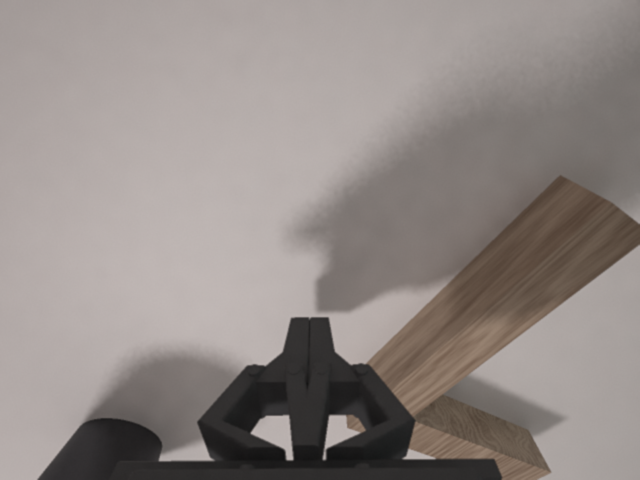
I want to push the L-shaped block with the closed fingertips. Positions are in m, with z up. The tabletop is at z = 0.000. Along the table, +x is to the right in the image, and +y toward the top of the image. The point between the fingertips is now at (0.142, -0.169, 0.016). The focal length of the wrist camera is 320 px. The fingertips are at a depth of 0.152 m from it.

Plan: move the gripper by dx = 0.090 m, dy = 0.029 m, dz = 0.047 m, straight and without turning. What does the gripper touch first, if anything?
Nothing

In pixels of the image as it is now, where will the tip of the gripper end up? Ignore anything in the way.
(601, 384)

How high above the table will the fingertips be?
0.063 m

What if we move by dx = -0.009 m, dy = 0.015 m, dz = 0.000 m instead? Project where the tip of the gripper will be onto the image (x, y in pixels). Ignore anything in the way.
(290, 311)

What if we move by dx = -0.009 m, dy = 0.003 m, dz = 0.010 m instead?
(289, 346)

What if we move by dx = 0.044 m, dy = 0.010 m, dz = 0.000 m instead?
(405, 318)

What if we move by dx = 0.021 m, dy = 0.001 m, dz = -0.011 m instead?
(353, 315)

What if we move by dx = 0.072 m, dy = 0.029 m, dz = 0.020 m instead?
(499, 320)
